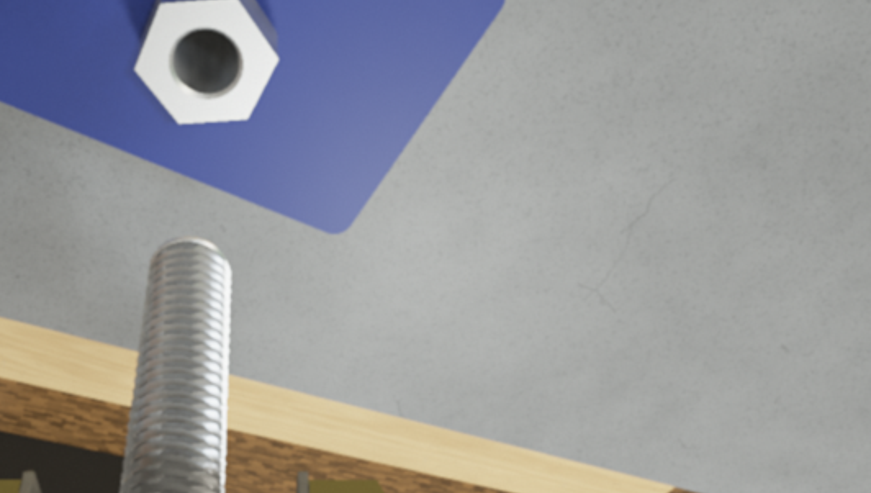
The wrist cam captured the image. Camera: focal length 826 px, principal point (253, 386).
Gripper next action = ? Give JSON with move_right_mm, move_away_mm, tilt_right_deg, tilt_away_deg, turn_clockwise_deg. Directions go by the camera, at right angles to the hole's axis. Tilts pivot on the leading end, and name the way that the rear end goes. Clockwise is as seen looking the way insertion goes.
{"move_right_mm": 0.0, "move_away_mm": 0.2, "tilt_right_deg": 0, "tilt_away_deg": 0, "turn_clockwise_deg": 0}
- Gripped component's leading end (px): (189, 267)
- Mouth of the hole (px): (206, 64)
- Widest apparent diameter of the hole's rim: 68 px
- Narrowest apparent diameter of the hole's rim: 64 px
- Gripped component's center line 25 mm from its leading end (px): (173, 474)
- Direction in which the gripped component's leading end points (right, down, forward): [0.00, -0.74, 0.67]
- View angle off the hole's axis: 26.6 degrees
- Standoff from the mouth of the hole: 42 mm
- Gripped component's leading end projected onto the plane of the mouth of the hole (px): (206, 63)
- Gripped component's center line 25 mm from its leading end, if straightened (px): (173, 474)
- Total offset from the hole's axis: 0 mm
